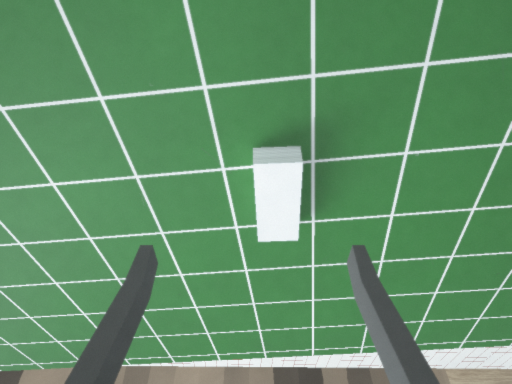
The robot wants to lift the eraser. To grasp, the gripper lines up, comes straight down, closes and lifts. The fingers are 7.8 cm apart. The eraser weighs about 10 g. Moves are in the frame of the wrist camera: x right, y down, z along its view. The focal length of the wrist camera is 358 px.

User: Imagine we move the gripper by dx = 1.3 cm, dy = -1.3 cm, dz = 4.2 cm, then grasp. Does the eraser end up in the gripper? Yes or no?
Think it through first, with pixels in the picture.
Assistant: Open fingertips: [203, 215] and [353, 215]
Their height above the table: 0.3 cm
Way in: clear.
The fingers overlap it by 0.8 cm from their tips.
Width at the pads: 2.0 cm
Once gripped, the pads press on it head-on.
Weight: about 10 g
Center of mass: [277, 197], 1.6 cm horizontally from the middle of where it's gripped
The pads can hold that.
Answer: Yes
